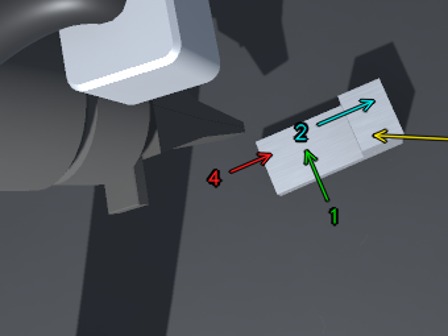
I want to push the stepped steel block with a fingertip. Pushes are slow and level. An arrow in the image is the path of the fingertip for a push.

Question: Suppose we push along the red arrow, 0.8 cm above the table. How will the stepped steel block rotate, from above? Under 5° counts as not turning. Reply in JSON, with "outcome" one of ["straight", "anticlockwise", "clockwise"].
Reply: {"outcome": "straight"}
